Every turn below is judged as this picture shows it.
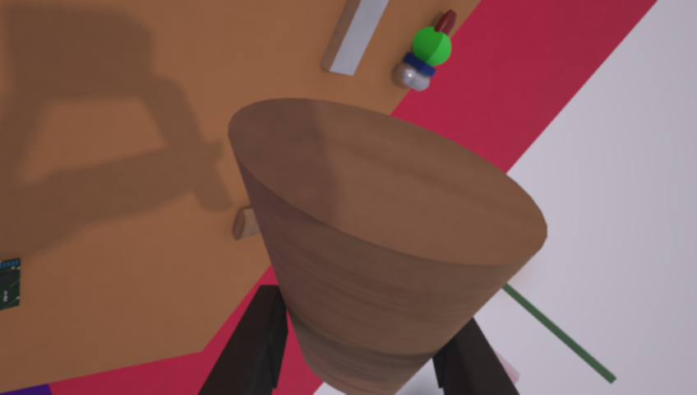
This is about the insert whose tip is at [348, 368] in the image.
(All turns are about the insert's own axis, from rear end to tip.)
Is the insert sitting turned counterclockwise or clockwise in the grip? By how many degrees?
25° clockwise
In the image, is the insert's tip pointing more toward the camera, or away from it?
away
